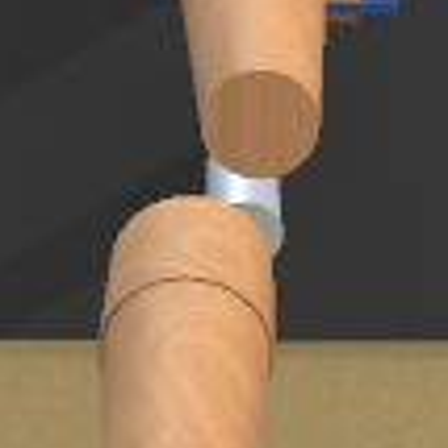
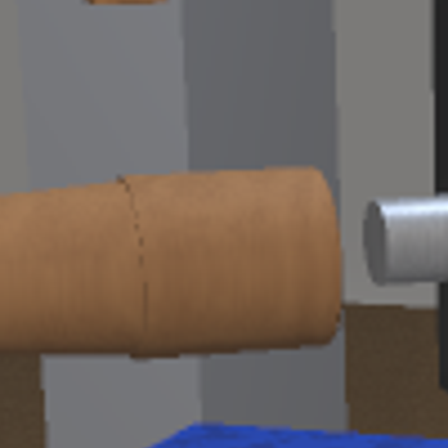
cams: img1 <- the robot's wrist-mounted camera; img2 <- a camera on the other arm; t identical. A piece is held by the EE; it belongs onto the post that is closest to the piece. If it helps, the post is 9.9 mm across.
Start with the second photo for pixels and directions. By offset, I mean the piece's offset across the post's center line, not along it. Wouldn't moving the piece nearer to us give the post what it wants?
Yes
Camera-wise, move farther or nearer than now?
Nearer
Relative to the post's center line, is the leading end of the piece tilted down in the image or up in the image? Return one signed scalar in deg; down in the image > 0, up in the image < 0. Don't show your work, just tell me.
0
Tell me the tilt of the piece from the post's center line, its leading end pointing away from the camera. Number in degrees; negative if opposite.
-1
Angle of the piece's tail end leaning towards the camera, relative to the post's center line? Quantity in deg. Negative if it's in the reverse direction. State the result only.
-1
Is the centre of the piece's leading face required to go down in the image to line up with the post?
No
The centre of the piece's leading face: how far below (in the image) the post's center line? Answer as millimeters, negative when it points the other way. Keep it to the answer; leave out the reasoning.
1.2
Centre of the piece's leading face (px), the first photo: [191, 267]
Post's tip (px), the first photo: [244, 235]
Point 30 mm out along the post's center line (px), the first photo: [248, 347]
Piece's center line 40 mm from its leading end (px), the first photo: [180, 430]
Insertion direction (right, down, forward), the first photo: [0.03, -0.46, 0.89]
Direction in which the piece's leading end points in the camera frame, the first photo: [0.05, -0.46, 0.89]
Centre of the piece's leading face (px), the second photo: [319, 256]
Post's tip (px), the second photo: [375, 242]
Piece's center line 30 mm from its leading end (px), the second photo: [65, 272]
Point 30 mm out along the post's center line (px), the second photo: [118, 259]
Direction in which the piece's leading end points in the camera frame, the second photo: [0.94, -0.11, 0.33]
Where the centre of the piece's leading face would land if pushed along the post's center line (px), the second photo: [358, 254]
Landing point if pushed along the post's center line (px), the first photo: [192, 251]
